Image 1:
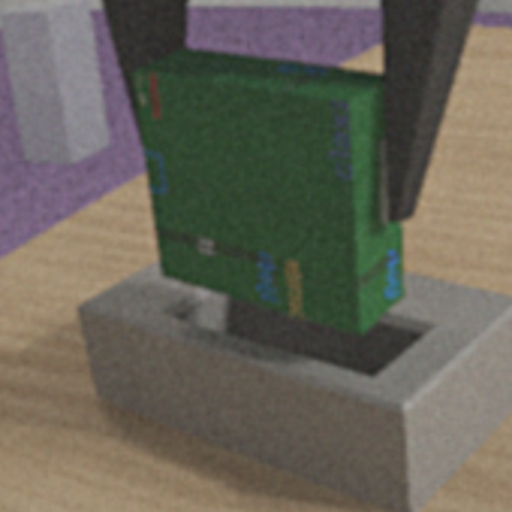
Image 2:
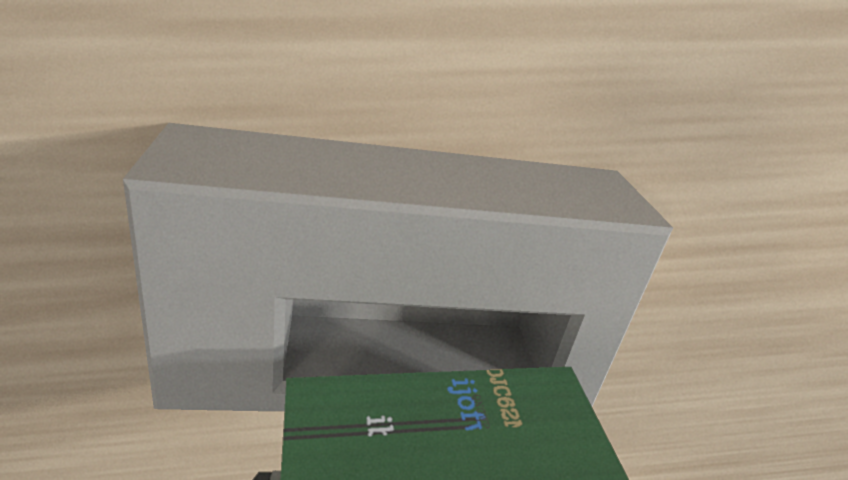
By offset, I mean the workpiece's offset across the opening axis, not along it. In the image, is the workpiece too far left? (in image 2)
Yes

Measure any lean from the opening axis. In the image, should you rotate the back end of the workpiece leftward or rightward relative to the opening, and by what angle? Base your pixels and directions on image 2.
Leftward, 2°

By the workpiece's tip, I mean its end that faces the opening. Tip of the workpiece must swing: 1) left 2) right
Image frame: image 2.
2

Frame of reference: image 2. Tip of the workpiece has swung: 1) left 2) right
1

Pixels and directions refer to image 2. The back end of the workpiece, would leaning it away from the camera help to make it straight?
No

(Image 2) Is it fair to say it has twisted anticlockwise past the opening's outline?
Yes

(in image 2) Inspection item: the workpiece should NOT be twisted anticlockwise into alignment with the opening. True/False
True

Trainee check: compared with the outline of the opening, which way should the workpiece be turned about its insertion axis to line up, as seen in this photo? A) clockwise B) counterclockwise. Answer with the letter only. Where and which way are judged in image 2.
A

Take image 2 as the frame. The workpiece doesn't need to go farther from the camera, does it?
No, it doesn't.

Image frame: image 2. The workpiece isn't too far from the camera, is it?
Yes, it is.

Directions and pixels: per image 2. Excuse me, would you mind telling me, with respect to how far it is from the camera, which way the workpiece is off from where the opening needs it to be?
Too far from the camera
